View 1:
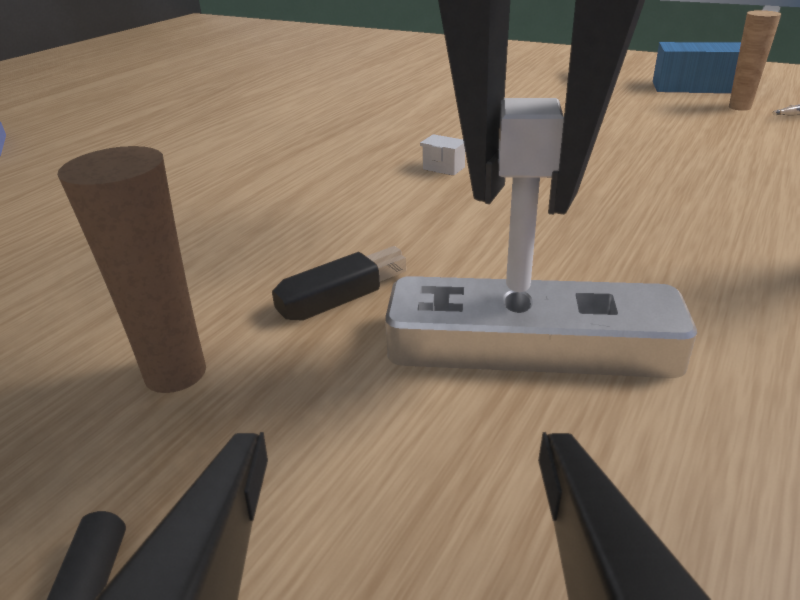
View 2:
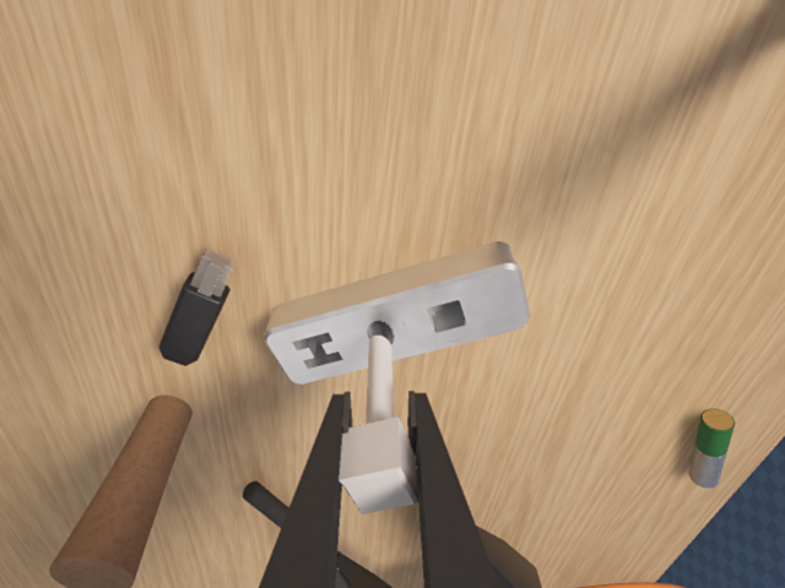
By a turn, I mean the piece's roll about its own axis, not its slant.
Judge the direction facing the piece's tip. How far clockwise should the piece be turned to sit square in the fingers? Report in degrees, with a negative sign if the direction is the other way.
-18.4
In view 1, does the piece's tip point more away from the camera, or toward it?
Away
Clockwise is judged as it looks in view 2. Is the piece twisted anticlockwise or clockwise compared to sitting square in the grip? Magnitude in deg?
18.4° anticlockwise
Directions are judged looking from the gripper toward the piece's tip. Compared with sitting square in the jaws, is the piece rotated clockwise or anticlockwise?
Anticlockwise
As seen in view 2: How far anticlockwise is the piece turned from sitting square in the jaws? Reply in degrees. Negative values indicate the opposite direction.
+18.4
